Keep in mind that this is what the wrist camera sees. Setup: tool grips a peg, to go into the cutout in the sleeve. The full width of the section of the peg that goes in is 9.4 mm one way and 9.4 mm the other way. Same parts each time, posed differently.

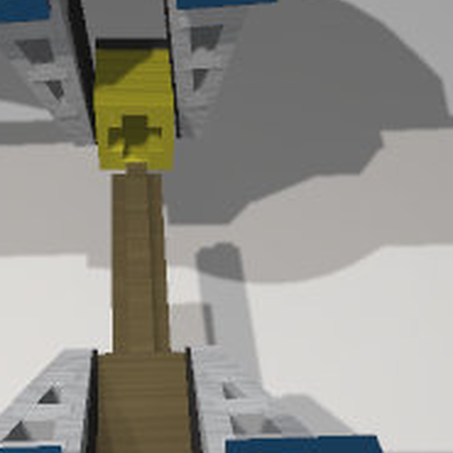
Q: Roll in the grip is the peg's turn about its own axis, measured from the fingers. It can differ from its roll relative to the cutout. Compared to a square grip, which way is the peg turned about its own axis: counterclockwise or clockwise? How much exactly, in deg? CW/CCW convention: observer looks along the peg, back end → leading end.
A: 0°
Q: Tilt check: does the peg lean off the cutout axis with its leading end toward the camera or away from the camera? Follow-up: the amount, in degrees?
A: 0°
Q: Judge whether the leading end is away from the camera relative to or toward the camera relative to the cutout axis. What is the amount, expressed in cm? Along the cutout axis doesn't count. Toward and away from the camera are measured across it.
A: 0.0 cm
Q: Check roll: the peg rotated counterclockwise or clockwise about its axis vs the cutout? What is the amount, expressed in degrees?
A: 0°
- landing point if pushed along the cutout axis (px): (135, 139)

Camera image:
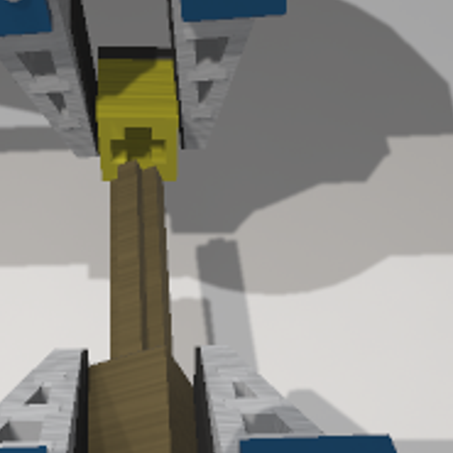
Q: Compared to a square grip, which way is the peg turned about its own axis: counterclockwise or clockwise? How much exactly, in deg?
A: counterclockwise, 23°
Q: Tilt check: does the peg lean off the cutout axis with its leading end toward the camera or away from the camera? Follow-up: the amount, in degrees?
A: 0°
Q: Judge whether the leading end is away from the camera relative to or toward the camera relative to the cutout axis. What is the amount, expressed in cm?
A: 0.0 cm
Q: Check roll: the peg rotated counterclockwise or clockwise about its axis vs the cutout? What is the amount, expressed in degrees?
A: counterclockwise, 23°
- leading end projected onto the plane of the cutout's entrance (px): (135, 151)

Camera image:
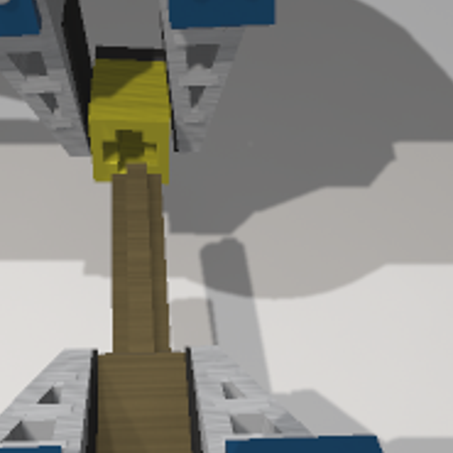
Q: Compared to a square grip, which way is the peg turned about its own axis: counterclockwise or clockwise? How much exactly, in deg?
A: 0°
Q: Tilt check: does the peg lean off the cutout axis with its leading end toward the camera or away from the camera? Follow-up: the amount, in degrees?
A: away, 2°
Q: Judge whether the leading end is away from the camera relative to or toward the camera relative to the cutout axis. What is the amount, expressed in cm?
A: 0.0 cm
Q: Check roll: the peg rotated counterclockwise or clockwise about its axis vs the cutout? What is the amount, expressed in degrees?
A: 0°
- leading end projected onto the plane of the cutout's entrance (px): (137, 153)

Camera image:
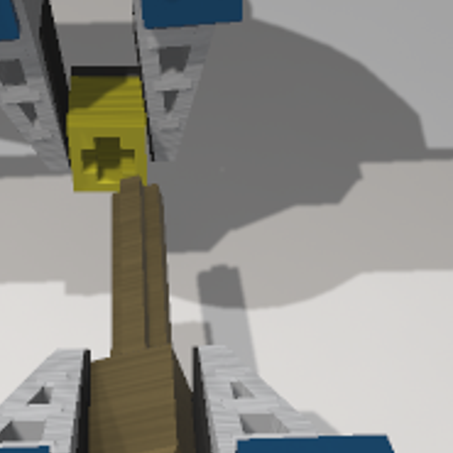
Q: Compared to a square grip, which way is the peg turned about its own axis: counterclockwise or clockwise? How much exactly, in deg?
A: counterclockwise, 17°
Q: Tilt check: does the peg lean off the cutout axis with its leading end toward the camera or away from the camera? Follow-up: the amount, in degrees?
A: 0°
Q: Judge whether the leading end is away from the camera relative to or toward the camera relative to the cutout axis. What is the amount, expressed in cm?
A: 0.0 cm
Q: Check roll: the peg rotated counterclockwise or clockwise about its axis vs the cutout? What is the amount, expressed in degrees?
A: counterclockwise, 17°
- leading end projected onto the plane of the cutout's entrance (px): (136, 161)

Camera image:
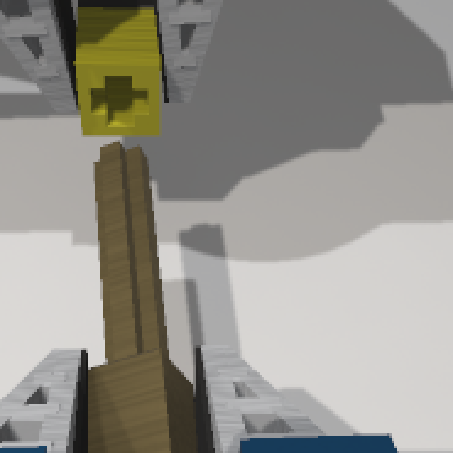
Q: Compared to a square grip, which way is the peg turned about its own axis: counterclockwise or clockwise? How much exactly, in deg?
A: counterclockwise, 24°
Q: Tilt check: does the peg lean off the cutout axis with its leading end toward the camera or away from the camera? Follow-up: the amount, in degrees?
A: toward, 6°
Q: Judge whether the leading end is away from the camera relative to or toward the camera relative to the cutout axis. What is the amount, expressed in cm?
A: away, 0.4 cm
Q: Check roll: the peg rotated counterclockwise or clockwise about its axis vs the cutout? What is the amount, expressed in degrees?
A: counterclockwise, 24°
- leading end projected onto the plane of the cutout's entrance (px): (120, 121)

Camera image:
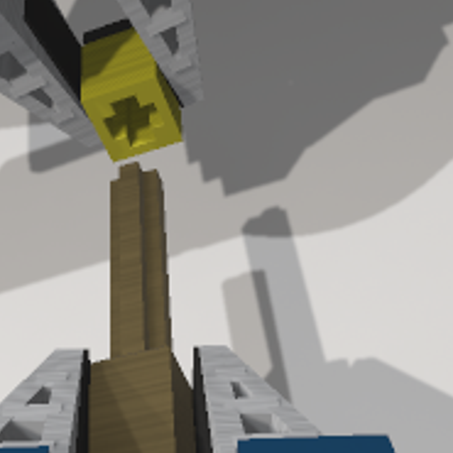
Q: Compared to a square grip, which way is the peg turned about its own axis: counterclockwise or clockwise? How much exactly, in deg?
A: counterclockwise, 18°
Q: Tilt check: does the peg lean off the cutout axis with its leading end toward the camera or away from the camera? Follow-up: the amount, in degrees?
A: 0°
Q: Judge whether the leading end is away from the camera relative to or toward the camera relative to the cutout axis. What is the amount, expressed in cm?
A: away, 0.5 cm
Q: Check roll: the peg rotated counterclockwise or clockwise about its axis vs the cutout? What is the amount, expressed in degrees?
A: clockwise, 3°
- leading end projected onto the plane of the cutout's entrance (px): (135, 141)

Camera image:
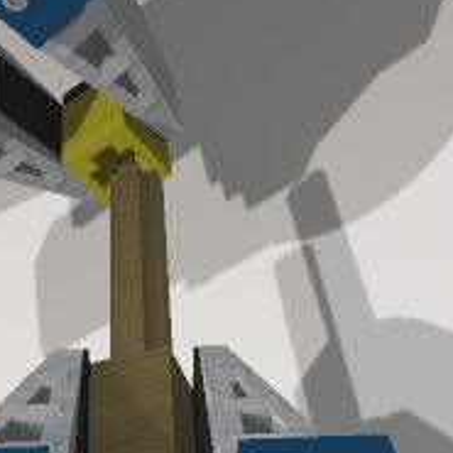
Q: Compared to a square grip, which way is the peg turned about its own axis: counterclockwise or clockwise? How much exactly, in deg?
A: counterclockwise, 18°
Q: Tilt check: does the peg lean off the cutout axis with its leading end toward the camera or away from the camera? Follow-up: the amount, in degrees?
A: toward, 1°
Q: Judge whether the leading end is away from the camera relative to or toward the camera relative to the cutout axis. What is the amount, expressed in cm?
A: toward, 0.2 cm
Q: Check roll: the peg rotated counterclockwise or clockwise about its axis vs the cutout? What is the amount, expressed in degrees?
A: clockwise, 19°
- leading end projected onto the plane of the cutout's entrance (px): (135, 160)

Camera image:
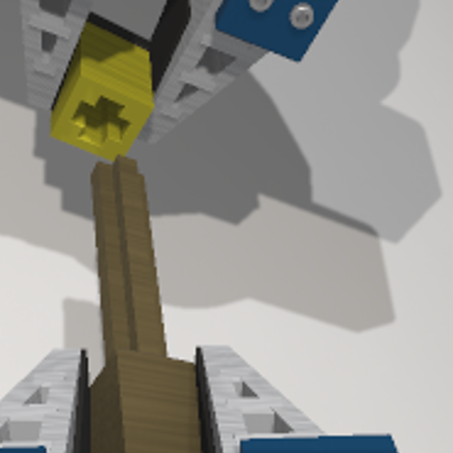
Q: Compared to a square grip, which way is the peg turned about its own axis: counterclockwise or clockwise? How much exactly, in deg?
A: clockwise, 25°
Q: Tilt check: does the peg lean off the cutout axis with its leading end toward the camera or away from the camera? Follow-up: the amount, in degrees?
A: toward, 2°
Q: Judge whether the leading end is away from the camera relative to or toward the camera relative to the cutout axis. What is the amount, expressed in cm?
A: away, 0.2 cm
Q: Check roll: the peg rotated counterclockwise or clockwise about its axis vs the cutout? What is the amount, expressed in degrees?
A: counterclockwise, 3°
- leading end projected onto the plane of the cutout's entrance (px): (115, 129)
